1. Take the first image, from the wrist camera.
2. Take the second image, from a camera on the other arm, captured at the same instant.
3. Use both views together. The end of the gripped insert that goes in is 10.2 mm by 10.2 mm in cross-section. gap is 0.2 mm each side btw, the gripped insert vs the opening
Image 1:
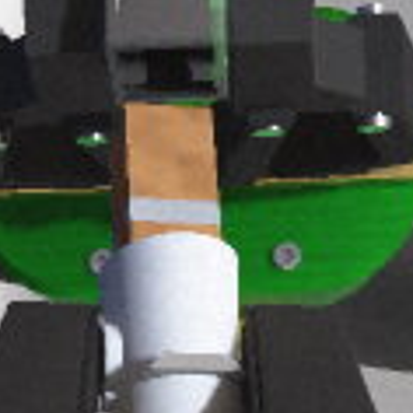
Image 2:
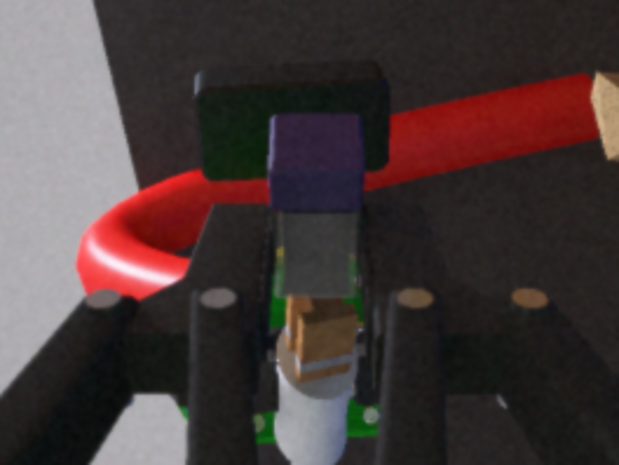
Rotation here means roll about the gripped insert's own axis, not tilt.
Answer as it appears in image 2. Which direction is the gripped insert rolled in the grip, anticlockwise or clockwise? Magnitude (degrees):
13° anticlockwise
